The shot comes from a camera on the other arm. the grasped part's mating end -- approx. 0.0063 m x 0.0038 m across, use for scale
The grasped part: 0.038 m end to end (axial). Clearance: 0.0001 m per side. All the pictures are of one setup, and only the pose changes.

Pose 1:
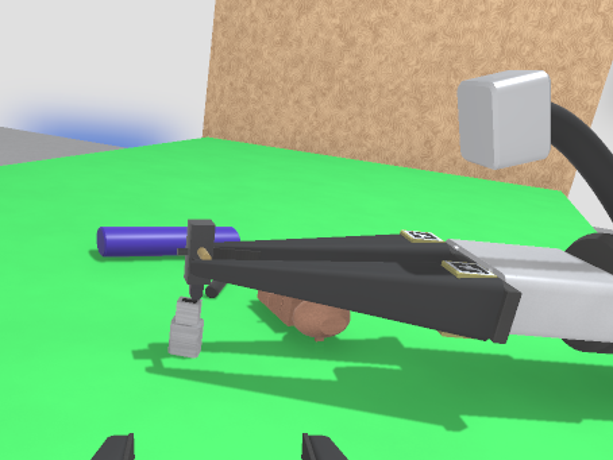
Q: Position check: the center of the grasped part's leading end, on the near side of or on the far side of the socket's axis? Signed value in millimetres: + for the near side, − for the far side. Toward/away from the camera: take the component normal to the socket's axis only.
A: -1.9
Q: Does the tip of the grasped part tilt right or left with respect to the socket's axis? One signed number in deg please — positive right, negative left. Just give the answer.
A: 1

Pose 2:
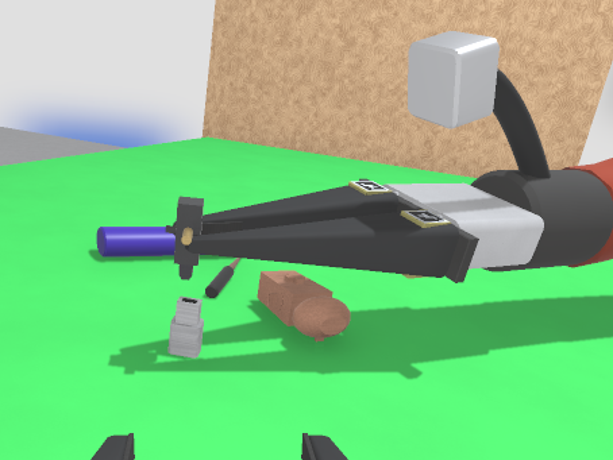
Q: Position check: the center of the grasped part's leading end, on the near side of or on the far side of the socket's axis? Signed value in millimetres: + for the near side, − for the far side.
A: 1.4
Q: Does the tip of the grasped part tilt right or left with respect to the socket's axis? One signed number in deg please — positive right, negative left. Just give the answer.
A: 1

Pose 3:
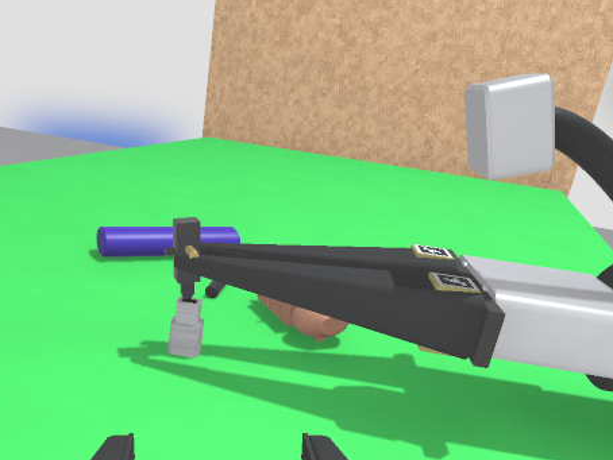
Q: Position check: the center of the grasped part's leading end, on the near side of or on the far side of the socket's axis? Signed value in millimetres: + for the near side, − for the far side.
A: -2.2
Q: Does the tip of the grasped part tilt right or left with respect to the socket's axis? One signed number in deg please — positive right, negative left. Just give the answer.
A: 6

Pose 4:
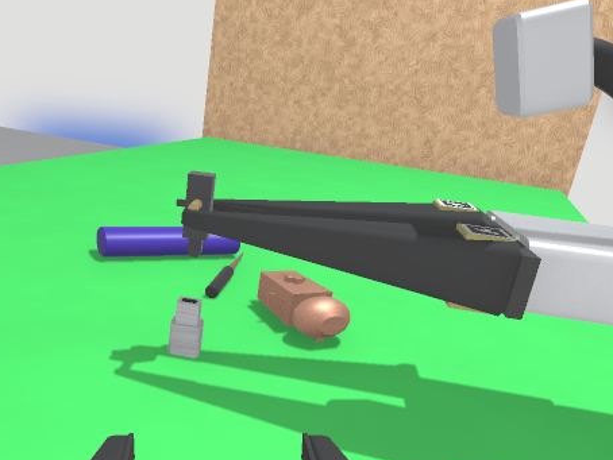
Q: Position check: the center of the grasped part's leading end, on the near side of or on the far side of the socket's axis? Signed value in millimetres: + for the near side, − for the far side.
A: 0.0
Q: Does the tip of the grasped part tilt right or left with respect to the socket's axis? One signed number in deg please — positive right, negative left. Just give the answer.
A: 0

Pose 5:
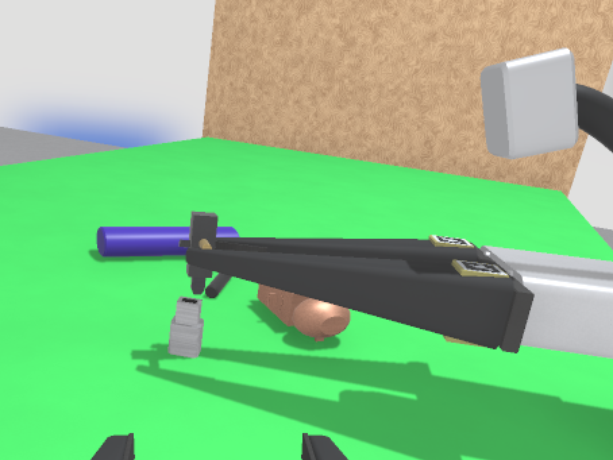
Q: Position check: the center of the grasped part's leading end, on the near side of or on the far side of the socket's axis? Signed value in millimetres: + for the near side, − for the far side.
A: 0.9
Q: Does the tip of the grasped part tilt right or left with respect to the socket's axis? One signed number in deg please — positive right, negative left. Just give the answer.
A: 1

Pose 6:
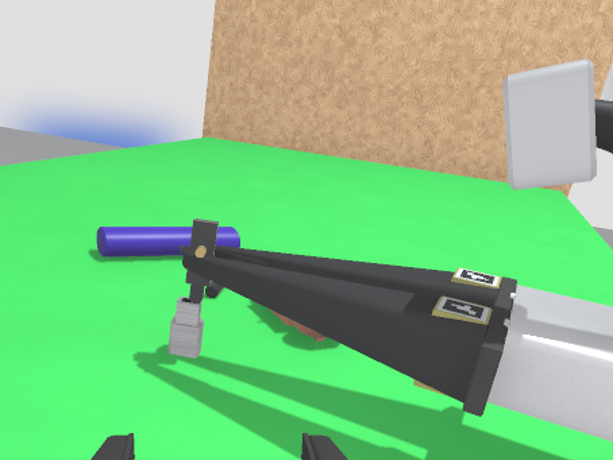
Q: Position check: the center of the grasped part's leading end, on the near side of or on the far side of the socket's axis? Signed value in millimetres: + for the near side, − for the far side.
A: 6.5
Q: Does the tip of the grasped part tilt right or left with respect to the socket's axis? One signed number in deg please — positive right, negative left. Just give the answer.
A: -2
